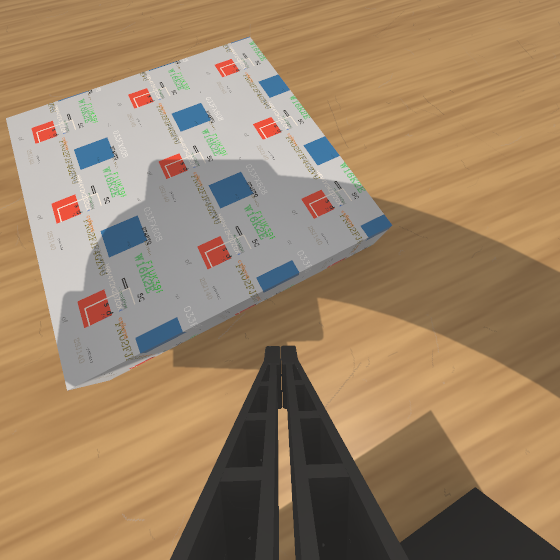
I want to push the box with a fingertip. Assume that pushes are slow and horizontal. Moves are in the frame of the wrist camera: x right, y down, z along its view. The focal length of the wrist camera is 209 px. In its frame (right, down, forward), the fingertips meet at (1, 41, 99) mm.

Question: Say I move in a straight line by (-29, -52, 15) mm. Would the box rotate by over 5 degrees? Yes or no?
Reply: No

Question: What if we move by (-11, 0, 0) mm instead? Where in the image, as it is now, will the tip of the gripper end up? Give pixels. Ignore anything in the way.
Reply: (257, 365)

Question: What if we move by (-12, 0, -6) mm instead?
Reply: (254, 370)

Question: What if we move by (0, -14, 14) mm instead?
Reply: (281, 329)

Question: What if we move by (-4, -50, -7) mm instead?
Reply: (273, 259)

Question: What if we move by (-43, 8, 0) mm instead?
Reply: (191, 382)
